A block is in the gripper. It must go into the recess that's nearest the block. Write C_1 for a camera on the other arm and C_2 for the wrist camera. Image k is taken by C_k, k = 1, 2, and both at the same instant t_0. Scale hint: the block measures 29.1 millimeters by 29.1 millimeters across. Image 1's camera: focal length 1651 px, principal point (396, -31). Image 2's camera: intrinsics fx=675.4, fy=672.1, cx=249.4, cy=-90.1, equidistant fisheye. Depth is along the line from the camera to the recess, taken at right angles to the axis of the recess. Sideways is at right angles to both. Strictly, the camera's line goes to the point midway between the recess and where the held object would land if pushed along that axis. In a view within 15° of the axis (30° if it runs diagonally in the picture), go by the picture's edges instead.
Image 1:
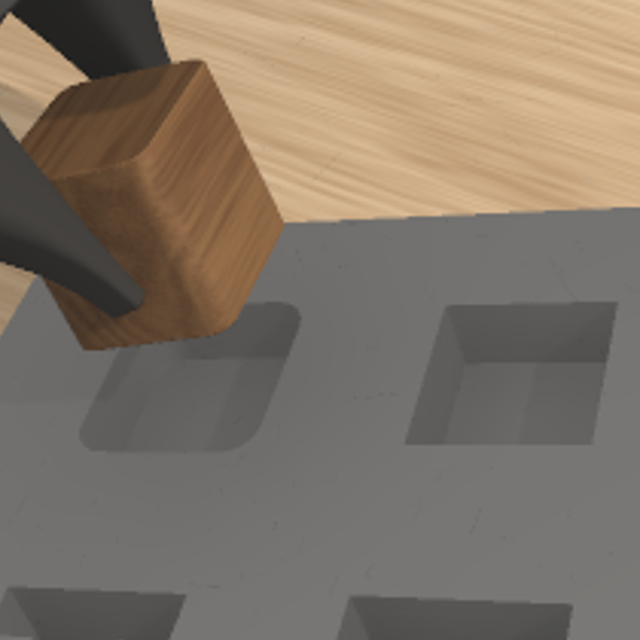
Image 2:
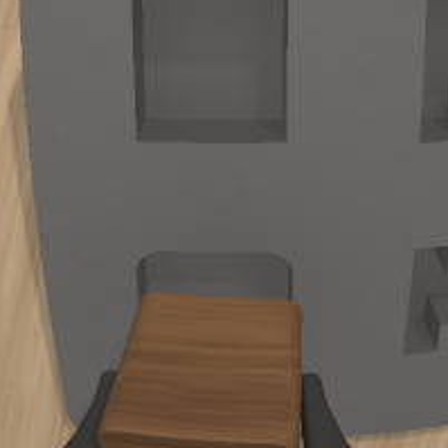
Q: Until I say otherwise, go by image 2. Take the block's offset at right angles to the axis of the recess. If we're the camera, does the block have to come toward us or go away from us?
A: away from us
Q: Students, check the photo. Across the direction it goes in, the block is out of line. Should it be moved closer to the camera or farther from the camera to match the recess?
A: Farther
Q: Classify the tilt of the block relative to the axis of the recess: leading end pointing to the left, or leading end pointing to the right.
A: right
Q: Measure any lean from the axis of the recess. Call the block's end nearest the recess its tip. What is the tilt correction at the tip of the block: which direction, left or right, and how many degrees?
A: Left, 4°
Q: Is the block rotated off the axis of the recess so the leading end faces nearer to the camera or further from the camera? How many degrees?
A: 7° nearer
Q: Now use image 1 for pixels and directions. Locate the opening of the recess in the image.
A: (191, 374)
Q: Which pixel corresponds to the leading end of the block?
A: (185, 285)
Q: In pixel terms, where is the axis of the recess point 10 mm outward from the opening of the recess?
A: (172, 332)
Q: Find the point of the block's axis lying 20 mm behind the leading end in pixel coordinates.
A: (133, 186)
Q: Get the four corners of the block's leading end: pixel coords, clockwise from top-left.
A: (147, 242), (288, 219), (229, 333), (78, 353)
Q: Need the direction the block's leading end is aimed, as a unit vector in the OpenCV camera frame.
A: [0.36, 0.85, 0.38]
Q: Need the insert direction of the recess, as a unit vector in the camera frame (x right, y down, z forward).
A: [0.27, 0.82, 0.50]
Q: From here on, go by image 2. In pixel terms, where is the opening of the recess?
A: (215, 313)
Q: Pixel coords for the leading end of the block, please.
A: (221, 348)
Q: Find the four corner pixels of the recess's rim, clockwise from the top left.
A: (134, 249), (293, 251), (290, 367), (144, 365)
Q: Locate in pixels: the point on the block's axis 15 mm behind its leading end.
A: (212, 406)
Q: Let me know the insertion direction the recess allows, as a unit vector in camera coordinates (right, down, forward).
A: [-0.02, -0.03, 1.00]
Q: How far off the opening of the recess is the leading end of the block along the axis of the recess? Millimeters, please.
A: 22.8 mm
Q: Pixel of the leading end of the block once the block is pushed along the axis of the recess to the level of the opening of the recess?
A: (224, 285)
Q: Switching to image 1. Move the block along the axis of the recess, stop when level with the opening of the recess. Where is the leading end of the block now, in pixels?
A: (230, 383)
